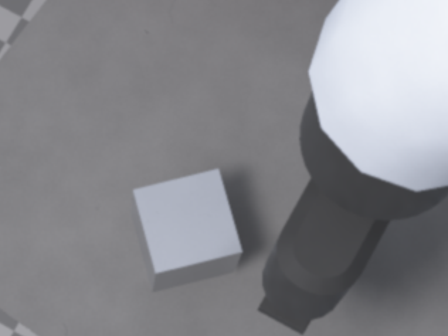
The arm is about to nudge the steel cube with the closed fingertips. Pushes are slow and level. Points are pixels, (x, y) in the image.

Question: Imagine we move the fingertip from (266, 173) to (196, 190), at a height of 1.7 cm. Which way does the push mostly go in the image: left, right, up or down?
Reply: left

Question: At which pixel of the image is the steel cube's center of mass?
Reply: (184, 232)

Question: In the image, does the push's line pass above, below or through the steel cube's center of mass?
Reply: Above it

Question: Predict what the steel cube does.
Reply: It slides, and turns counterclockwise by about 35° (seen from above).
